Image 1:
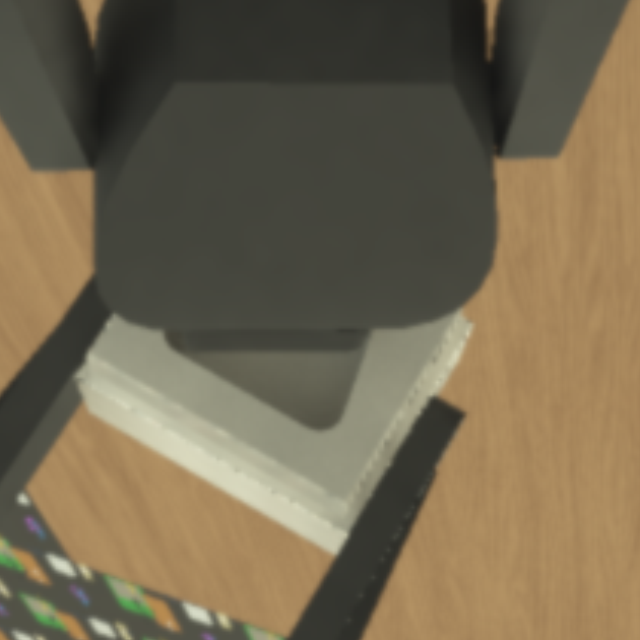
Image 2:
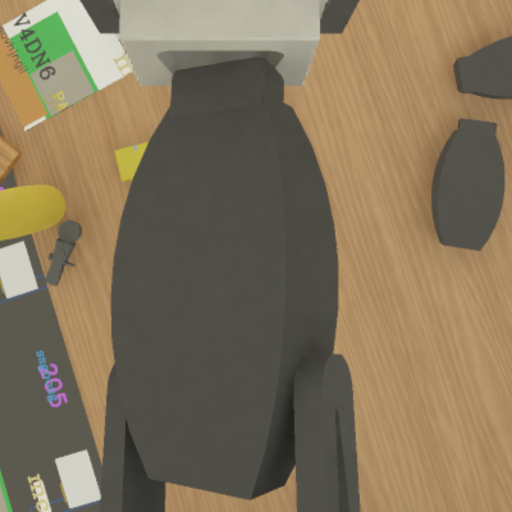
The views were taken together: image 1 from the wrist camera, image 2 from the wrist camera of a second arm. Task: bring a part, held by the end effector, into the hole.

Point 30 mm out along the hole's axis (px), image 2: (220, 229)

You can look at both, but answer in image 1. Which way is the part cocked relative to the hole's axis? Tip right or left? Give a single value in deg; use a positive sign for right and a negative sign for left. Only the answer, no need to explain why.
-2

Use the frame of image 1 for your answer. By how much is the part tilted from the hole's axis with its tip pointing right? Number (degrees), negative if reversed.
-2

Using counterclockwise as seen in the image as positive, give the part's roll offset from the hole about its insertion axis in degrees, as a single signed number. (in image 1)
32
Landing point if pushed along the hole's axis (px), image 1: (273, 298)
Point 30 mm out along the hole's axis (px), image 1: (278, 239)
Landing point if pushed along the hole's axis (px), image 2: (233, 70)

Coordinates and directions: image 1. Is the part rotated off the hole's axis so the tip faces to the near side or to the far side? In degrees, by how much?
Far side, 1 degree

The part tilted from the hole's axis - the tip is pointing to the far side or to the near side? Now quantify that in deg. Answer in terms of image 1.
Far side, 1 degree
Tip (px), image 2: (233, 73)
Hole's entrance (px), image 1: (276, 331)
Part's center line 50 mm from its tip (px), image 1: (297, 120)

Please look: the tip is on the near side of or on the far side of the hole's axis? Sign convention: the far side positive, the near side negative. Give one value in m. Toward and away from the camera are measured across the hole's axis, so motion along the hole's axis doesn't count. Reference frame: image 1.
0.0039

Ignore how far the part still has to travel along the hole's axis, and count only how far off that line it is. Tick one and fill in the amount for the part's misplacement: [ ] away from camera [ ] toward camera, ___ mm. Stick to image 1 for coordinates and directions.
Away from camera, 3.9 mm
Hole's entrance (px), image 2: (220, 65)
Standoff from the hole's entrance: 0.0006 m
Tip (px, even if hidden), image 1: (273, 296)

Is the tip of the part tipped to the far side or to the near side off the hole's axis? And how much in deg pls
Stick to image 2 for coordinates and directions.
0 degrees
